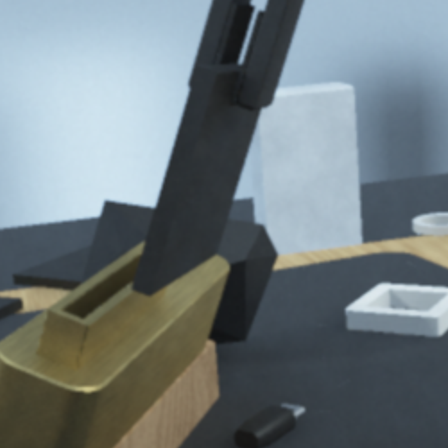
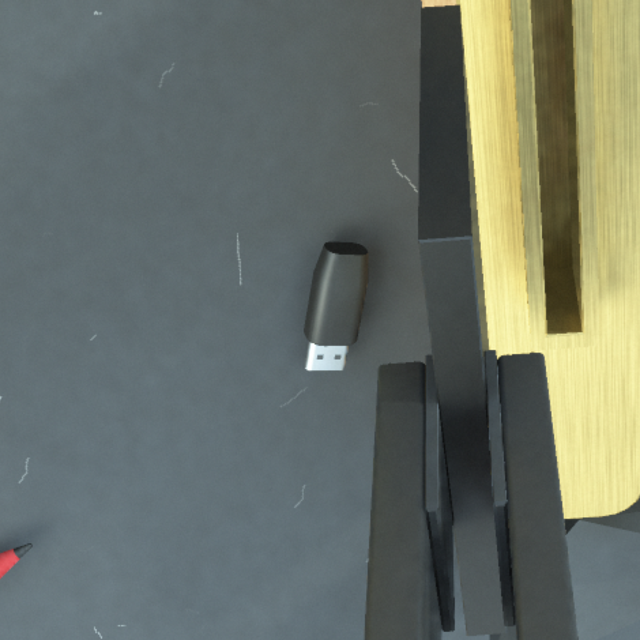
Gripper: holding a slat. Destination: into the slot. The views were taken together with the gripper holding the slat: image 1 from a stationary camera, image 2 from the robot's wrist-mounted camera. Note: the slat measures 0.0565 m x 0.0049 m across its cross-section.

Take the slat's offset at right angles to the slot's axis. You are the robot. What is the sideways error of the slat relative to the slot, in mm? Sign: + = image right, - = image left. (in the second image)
-14 mm
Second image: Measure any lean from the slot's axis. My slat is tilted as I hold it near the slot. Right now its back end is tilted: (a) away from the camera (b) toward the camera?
a
